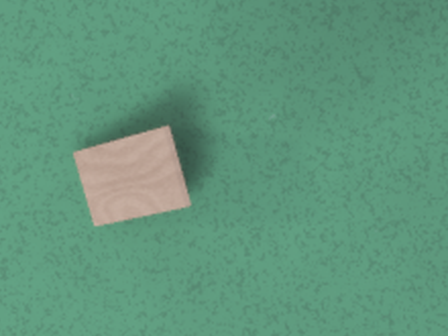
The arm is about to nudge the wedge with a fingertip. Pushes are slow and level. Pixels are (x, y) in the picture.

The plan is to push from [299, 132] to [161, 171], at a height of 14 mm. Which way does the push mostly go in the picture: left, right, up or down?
left

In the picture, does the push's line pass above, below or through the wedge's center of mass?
Through it

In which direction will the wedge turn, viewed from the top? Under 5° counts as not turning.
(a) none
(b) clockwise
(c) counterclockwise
a
